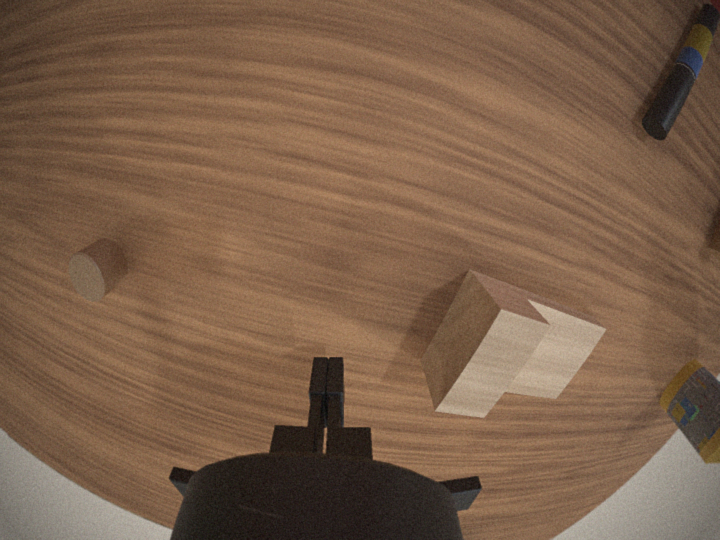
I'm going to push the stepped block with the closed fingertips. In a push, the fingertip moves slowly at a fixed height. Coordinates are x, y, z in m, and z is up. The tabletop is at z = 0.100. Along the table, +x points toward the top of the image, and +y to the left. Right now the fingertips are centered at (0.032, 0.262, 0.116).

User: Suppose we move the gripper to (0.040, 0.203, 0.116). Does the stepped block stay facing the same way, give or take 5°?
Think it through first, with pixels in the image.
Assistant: The push goes from (329, 375) to (454, 357).
In the image, it goes mostly right.
The center of mass is at (512, 348). Projected to the push's height, it's at (514, 352).
The push's line passes through the center of mass.
Pushing right, through the center of mass, slides it with almost no turn.
Answer: Yes

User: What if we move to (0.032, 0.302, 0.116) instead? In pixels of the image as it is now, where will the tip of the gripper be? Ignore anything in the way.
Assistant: (246, 372)

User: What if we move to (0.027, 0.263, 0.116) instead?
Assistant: (326, 382)

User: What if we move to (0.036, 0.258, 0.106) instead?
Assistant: (337, 356)

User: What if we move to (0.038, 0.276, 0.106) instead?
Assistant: (300, 352)

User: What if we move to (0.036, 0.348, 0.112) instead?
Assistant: (168, 354)
